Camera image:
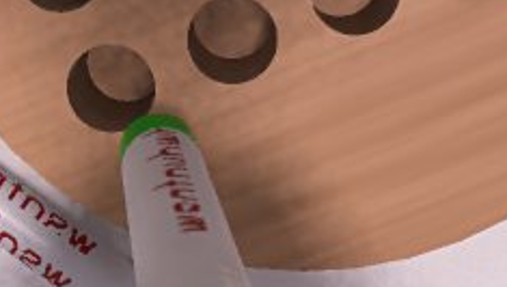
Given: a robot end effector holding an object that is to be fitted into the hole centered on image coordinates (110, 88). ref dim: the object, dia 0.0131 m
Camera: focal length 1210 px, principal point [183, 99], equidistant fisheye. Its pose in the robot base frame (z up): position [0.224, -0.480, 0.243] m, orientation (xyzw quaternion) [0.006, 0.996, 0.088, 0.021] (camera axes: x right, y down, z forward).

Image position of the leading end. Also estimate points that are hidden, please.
[158, 149]

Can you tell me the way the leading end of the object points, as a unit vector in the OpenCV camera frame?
[-0.09, -0.22, 0.97]

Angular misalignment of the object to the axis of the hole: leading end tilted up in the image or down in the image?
up

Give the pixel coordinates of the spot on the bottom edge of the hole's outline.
[111, 132]

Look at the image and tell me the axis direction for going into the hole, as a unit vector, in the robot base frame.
[0.00, 0.00, -1.00]

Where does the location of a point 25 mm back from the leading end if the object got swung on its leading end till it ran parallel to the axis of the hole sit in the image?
[147, 186]

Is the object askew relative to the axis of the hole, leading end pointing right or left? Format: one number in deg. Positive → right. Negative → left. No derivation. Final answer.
-7.2

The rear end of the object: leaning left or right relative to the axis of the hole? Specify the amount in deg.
7.2° right

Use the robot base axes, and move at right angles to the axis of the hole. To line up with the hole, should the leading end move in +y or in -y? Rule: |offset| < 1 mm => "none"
-y

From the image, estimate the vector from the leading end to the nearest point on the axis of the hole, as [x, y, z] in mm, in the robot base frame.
[8.9, -8.5, 0.0]

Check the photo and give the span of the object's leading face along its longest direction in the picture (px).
66

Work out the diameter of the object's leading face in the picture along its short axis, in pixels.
63

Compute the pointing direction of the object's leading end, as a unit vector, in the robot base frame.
[0.13, -0.05, -0.99]

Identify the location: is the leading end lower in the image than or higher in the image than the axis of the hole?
lower

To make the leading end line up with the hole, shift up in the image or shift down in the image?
up

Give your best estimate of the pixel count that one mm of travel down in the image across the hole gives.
5.6
